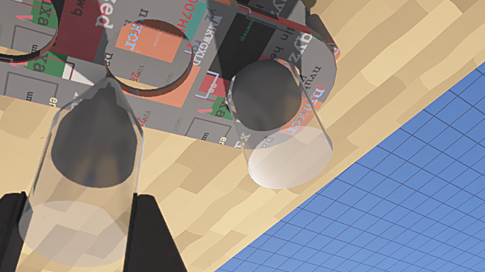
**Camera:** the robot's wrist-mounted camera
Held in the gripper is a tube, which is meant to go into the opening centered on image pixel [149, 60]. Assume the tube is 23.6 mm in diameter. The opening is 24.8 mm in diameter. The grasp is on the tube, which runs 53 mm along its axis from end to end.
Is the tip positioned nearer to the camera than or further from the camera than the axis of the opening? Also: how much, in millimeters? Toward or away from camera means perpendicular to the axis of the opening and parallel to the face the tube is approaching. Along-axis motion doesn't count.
further, 7 mm
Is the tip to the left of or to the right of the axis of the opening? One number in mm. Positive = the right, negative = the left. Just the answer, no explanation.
-12
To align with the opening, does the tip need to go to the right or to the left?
right
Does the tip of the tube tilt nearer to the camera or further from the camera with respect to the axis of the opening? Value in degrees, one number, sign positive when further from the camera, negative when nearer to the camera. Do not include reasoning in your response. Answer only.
0.2
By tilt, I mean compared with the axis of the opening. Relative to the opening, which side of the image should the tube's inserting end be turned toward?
Left
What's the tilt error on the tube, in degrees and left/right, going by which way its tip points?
9.8° right
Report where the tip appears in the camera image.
(109,86)
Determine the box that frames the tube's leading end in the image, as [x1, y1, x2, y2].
[98, 77, 119, 94]
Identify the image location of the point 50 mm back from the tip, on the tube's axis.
(78,224)
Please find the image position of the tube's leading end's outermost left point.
(98,85)
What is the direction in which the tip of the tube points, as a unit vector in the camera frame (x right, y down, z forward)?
[0.00, -0.76, 0.65]
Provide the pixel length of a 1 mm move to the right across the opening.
3.6
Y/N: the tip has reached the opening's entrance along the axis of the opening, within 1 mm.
yes
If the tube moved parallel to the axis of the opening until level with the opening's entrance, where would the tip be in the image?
(109,84)
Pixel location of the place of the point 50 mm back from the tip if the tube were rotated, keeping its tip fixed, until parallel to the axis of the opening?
(118,222)
